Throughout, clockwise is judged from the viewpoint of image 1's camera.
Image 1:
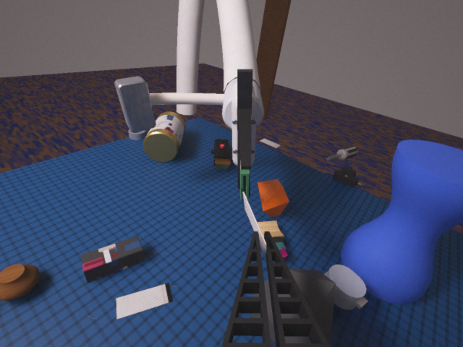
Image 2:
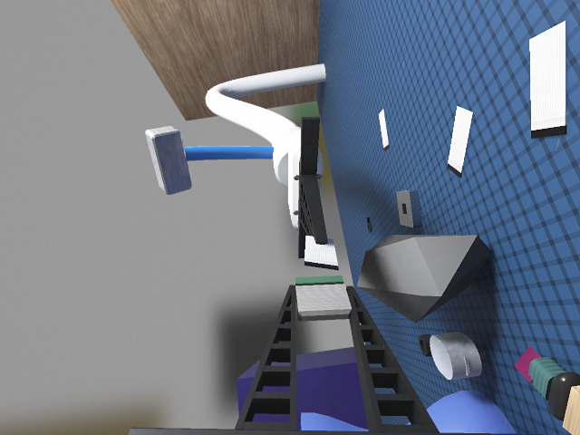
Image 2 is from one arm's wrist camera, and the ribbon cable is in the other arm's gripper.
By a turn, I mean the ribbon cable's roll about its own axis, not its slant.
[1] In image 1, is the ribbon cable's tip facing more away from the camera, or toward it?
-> away

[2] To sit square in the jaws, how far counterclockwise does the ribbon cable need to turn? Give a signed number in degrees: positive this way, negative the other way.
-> -6
